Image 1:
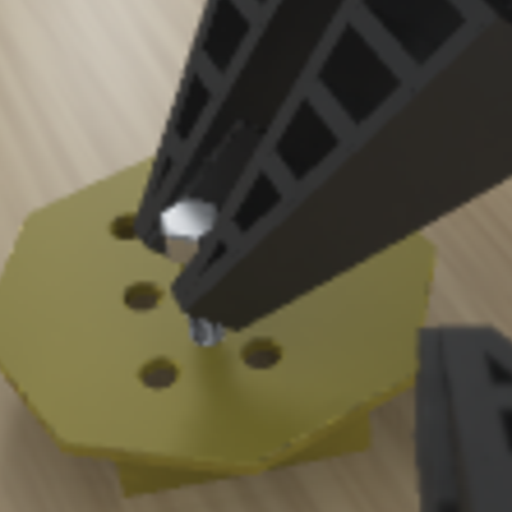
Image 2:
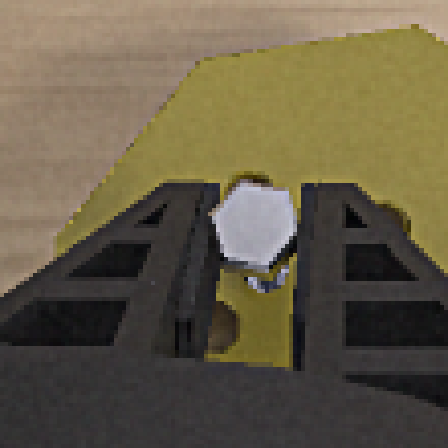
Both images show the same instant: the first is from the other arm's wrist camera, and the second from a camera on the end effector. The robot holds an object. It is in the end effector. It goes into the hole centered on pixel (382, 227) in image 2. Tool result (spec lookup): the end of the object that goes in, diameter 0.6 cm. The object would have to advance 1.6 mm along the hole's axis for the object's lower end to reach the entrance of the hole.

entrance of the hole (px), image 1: (143, 296)
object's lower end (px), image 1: (207, 334)
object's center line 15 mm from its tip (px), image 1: (198, 268)
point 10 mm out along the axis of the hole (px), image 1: (136, 253)
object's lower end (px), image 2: (265, 269)
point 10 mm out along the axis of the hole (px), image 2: (385, 208)
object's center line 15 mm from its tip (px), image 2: (259, 245)
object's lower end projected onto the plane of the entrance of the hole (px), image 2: (266, 271)
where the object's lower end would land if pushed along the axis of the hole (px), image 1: (208, 341)
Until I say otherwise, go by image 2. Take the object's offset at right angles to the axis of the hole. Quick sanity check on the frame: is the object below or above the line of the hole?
Below
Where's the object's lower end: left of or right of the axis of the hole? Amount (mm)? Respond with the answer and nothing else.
15 mm left
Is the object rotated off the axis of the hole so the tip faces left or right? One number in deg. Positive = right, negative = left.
0
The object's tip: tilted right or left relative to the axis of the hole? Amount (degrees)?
0 deg
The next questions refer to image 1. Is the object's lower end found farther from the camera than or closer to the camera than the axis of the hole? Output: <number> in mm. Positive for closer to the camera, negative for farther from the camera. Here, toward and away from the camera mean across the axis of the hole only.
13
